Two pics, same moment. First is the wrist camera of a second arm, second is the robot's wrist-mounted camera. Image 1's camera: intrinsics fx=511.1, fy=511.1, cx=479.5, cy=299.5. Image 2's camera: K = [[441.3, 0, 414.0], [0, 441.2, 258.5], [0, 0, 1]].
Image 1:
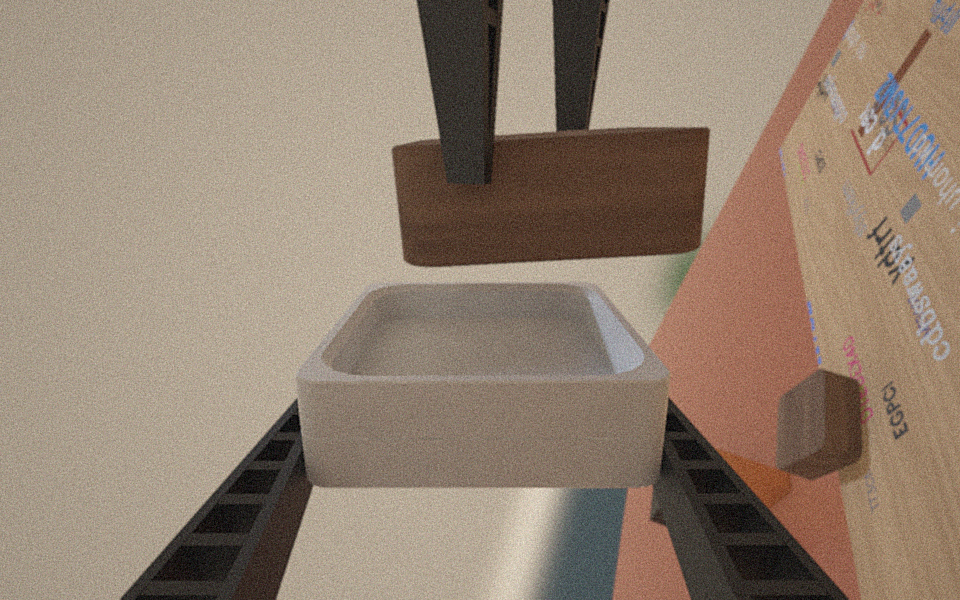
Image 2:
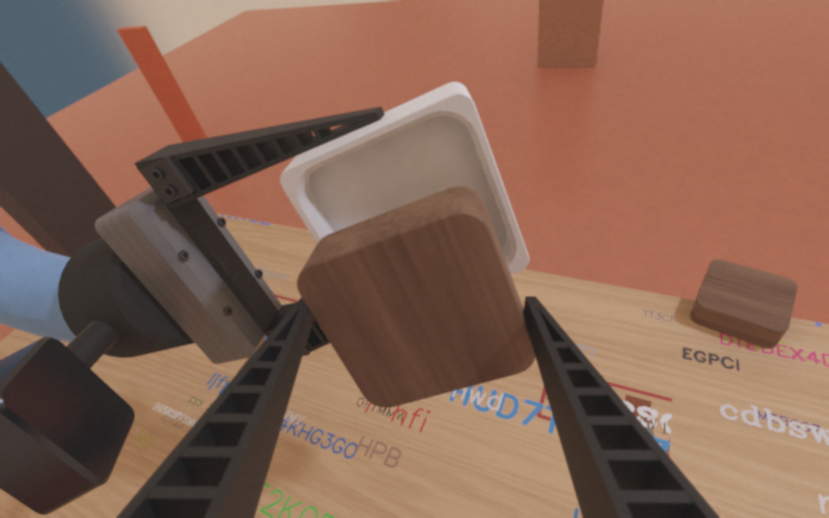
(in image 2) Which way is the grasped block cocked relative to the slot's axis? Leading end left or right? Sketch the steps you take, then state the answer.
Leading end at [422, 285]
20 mm back along its center line: [419, 318]
If it were straight, that would be at [422, 320]
The difference has a component of 3.5 px left
At about 3.23 px/mm, that's 3.5 / 3.23 = 1.1 mm
Its tail end leans asin(1.1 / 20) = 3° that way, so its leading end points right
=> right
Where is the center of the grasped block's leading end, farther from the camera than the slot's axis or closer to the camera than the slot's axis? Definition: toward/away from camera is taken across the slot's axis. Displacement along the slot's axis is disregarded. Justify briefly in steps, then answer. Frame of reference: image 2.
Image 2: leading end at [422, 285], slot at [410, 223]
Image 1: leading end at [539, 231], slot at [482, 318]
Let g be the gap along the axis, d the offset away from image 2's camera, and s the offset to the right in image 2
s ≈ 4.8 mm
In image 2 it looks 21.3 mm out along the axis: 0.43 g + 0.9 d - 0.03 s = 21.3
In image 1 it looks 21.1 mm out along the axis: 0.95 g - 0.13 d + 0.29 s = 21.1
Solving: g = 22.5 mm, d = 13.1 mm
=> farther
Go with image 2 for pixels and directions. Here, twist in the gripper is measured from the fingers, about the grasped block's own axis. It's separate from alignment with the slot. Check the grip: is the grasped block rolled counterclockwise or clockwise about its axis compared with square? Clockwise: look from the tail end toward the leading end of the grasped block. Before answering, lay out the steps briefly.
Across its leading end, its midline runs from [347, 310] to [504, 258]
Square in the fingers, that would run from [338, 282] to [508, 288]
So it's rolled about 23° counterclockwise
=> counterclockwise
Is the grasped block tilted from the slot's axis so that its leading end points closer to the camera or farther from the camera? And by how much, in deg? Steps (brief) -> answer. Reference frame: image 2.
If it were straight, the grasped block would be seen about 33° from end-on
It's seen about 31° from end-on
Its tail end leans 33 - 31 = 2° closer to the camera, so its leading end points farther from the camera
=> farther, 2°
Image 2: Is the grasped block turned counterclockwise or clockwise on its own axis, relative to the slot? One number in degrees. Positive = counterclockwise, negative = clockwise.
-1
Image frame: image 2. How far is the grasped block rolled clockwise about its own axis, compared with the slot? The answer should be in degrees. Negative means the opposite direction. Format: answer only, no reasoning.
1
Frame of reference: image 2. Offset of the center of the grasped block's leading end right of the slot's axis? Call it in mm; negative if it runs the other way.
4.8
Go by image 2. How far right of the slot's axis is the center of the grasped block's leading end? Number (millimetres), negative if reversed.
4.8
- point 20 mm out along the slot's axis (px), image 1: [482, 241]
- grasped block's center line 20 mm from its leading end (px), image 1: [537, 145]
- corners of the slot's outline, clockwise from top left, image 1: [380, 285], [584, 284], [647, 370], [317, 371]
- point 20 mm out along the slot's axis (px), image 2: [409, 248]
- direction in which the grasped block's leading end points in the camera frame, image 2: [0.06, -0.46, 0.88]
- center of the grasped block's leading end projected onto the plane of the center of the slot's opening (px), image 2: [422, 253]
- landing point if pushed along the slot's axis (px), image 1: [536, 319]
